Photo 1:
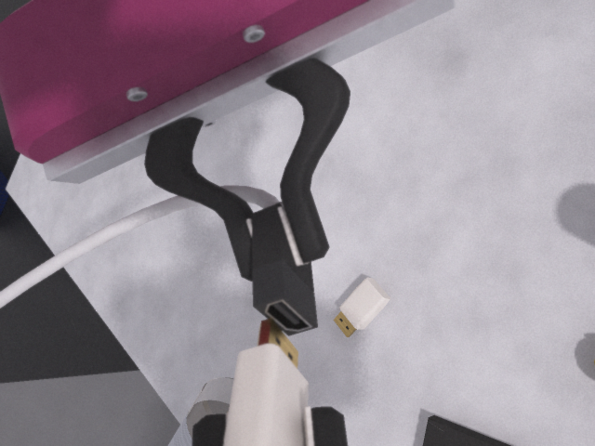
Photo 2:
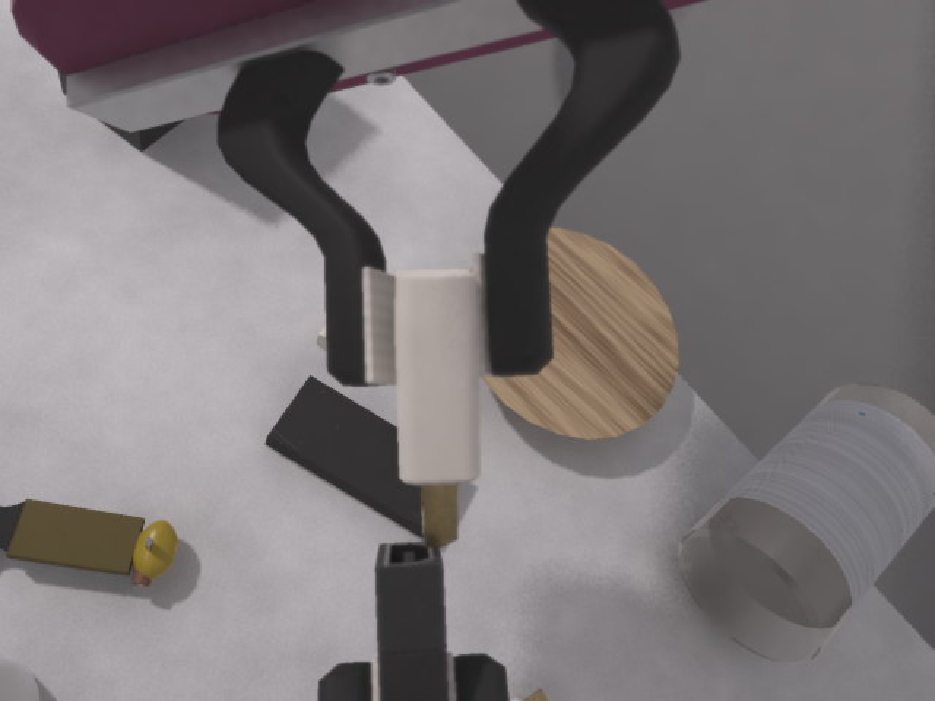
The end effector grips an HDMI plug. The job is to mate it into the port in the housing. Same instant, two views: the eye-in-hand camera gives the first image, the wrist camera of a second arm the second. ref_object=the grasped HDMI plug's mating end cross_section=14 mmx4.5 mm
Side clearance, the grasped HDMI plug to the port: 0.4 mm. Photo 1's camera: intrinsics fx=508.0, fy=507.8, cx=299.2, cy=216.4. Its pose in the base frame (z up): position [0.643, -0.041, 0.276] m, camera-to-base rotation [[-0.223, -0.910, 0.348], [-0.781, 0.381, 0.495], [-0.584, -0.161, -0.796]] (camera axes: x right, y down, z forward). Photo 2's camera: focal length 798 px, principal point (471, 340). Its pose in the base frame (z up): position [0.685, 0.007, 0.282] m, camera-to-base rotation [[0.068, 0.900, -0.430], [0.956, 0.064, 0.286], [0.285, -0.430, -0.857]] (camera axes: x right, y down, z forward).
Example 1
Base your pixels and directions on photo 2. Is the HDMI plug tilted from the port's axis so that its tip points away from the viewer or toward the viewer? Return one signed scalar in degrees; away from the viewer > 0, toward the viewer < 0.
13
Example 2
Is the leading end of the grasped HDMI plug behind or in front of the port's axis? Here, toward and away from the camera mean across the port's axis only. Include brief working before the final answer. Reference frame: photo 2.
Photo 2: tip at (439, 527), port at (408, 553)
Photo 1: tip at (277, 336), port at (286, 317)
Let g be the gap along the axis, d the offset away from photo 2's camera, and s the offset to the right in photo 2
s ≈ 4.2 mm
In photo 2 it looks 3.2 mm out along the axis: 0.98 g + 0.17 d = 3.2
In photo 1 it looks -2.6 mm across the axis (right is positive): 0.42 d - 0.91 s = -2.6
Solving: g = 2.8 mm, d = 2.9 mm
Final answer: behind
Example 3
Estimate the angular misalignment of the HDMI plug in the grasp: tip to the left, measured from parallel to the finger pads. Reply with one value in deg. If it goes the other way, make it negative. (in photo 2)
7
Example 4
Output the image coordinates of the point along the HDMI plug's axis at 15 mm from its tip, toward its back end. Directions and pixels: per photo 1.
(272, 391)
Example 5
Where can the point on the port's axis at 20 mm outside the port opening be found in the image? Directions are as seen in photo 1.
(291, 400)
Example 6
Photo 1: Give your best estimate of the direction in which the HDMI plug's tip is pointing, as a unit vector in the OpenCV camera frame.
[0.04, -0.62, 0.78]
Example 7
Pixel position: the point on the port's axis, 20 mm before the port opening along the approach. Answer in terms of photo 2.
(403, 401)
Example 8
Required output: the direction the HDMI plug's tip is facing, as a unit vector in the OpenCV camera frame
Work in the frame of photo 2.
[0.02, 0.99, 0.15]
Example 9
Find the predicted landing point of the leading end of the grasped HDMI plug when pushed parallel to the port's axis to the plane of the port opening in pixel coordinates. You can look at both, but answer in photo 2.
(440, 547)
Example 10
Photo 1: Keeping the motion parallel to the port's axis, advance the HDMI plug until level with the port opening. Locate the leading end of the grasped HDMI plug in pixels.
(276, 326)
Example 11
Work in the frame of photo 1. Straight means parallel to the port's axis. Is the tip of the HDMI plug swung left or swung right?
It's swung right.
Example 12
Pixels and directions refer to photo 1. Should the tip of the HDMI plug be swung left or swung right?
It should be swung left.
